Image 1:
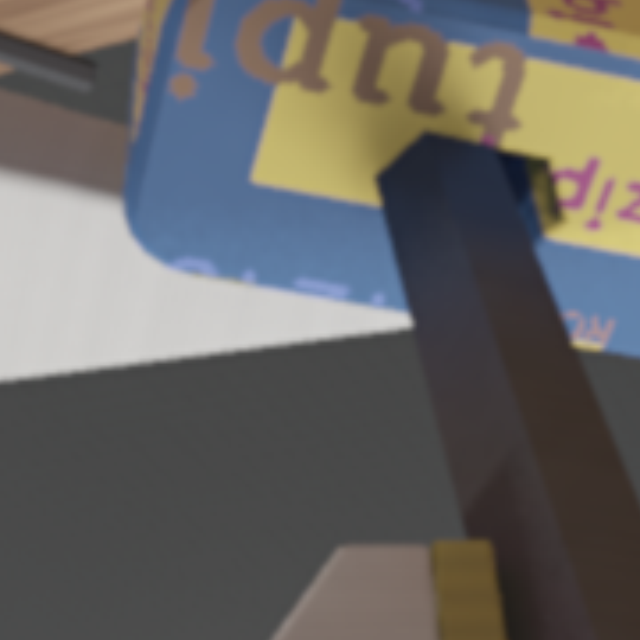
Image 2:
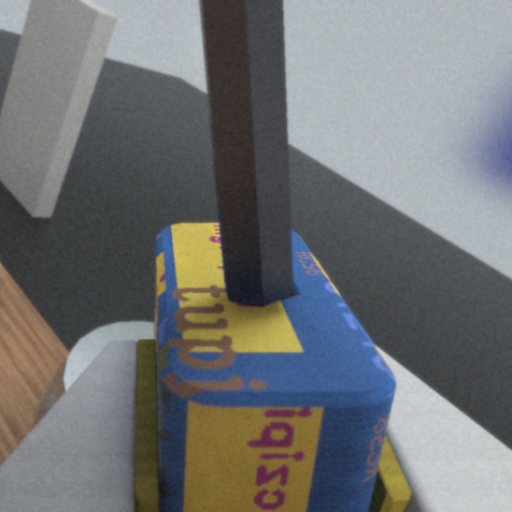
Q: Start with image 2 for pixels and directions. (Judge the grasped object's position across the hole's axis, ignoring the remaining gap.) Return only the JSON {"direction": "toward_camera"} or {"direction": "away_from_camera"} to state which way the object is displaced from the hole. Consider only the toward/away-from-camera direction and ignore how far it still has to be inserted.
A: {"direction": "toward_camera"}

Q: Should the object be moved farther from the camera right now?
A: Yes

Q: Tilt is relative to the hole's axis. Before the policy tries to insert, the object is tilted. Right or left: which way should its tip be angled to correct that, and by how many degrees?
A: Left, 8 degrees

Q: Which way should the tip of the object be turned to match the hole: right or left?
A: Left
